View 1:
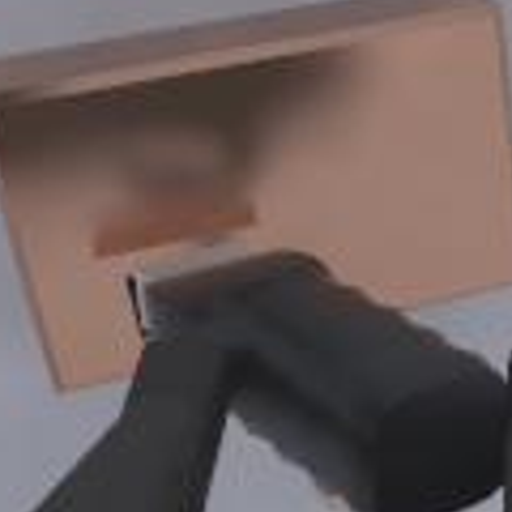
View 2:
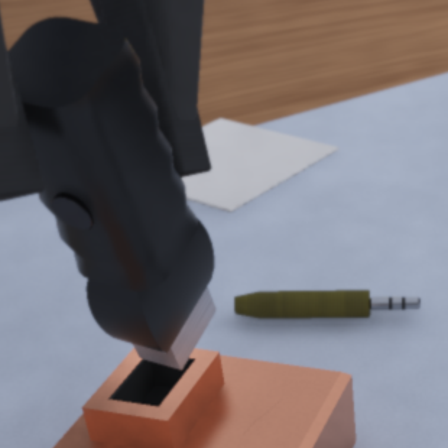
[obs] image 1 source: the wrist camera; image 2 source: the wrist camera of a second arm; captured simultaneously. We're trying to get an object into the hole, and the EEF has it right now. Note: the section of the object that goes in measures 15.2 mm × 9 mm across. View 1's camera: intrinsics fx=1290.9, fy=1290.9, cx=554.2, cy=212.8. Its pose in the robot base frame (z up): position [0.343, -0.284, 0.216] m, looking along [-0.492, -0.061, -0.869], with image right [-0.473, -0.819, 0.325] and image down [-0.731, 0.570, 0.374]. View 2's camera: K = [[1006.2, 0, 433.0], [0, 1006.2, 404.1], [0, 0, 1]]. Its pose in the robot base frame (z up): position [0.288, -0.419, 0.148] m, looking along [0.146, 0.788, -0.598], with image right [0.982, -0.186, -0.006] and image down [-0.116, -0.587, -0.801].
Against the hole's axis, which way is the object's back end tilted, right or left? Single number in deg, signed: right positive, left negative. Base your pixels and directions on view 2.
-9

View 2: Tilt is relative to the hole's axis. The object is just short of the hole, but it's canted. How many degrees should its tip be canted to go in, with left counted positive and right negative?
+9°

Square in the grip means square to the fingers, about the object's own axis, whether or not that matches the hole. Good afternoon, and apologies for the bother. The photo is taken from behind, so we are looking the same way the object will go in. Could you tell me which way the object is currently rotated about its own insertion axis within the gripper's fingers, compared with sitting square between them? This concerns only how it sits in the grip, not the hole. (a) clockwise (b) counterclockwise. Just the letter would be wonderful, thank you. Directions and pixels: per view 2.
b
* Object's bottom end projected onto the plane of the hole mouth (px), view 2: (188, 384)
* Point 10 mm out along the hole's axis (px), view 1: (195, 324)
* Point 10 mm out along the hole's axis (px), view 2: (144, 337)

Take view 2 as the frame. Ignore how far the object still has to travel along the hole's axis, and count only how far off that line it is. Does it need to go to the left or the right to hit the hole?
left

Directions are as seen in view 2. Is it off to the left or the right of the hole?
right
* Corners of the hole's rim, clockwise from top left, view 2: (148, 353), (193, 359), (157, 405), (110, 398)
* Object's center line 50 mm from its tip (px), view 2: (92, 142)
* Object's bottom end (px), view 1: (186, 281)
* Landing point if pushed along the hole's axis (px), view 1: (180, 249)

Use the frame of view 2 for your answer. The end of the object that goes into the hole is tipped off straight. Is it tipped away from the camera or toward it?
away
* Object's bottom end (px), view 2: (179, 335)
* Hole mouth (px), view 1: (190, 295)
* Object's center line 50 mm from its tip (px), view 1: (370, 402)
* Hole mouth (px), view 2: (153, 378)
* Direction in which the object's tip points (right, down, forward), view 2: [0.05, 0.54, 0.84]

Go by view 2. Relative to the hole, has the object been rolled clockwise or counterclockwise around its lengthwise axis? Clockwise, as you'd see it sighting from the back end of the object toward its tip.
Clockwise
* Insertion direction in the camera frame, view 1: [-0.33, -0.37, 0.87]
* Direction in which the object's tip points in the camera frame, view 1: [-0.63, -0.24, 0.73]

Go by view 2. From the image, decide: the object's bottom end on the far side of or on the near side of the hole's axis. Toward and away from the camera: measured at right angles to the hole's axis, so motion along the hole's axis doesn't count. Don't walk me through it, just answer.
Near side

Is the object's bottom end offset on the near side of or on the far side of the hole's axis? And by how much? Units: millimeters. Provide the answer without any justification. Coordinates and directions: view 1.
Near side, 8 mm
